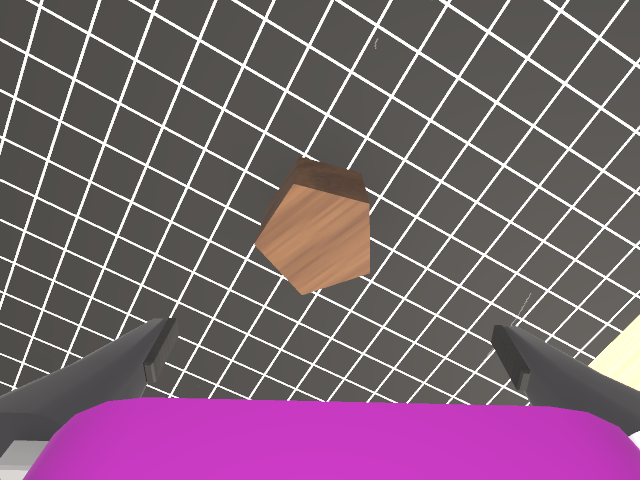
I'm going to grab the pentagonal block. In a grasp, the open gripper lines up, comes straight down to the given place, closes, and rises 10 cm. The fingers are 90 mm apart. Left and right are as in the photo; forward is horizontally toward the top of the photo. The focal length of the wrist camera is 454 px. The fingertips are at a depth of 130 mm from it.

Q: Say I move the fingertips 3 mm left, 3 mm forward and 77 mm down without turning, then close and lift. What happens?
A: It's held firmly, and lifts cleanly.
